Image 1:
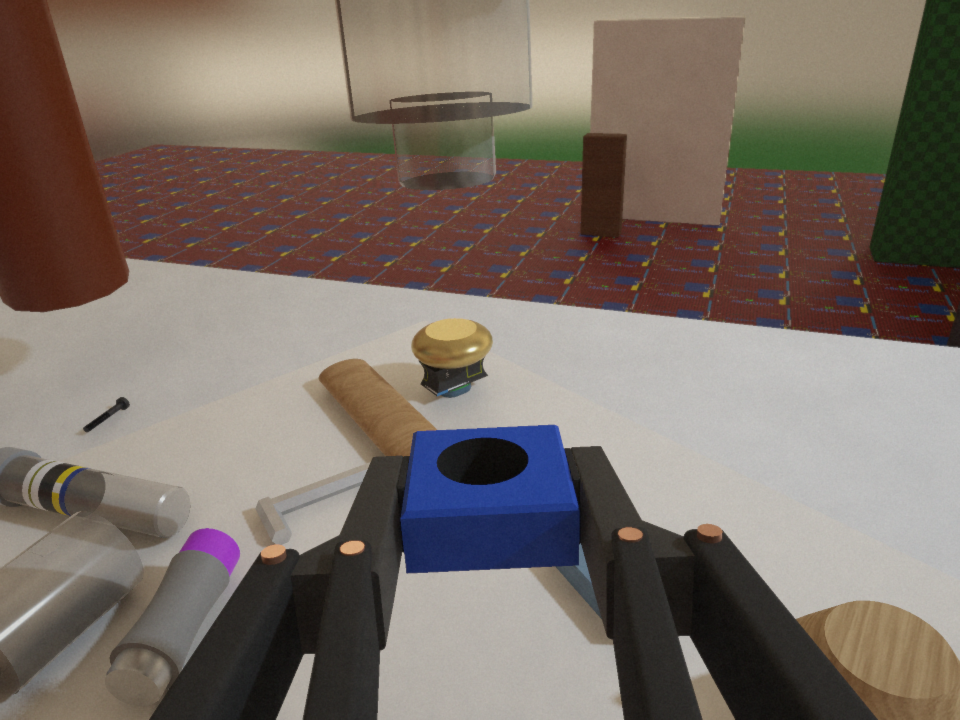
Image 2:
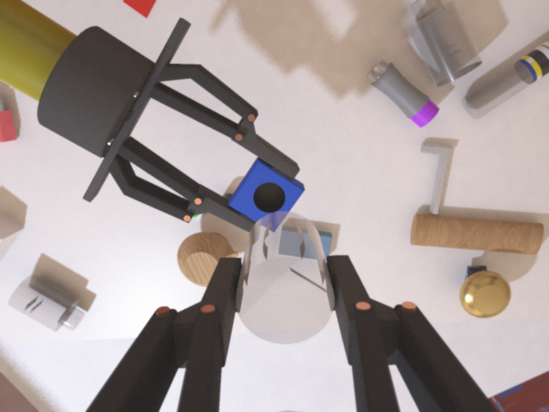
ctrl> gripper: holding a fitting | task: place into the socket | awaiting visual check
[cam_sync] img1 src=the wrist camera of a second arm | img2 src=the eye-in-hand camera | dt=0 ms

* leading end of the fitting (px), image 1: [447, 180]
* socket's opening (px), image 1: [482, 459]
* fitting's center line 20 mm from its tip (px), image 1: [439, 82]
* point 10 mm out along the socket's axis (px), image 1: [480, 423]
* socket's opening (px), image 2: [269, 197]
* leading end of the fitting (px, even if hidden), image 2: [283, 236]
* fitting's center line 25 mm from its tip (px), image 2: [283, 255]
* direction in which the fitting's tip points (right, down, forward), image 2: [0.01, -0.30, 0.95]
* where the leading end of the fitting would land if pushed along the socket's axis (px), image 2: [280, 197]
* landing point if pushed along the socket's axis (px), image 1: [464, 447]

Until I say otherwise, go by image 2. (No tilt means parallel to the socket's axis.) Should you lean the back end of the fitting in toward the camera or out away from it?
away

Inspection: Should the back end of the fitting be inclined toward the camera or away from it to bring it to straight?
The back end should be inclined 2° away from the camera.

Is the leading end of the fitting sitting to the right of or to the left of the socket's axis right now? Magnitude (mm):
8.0 mm right

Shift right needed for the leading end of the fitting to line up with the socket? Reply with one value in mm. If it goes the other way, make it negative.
-8.0

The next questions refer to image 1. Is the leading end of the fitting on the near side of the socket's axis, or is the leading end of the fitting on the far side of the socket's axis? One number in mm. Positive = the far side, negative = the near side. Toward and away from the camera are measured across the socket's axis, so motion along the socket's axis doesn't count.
+6.7

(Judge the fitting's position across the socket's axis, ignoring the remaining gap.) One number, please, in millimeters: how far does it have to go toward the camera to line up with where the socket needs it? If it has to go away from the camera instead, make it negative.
+6.7 mm
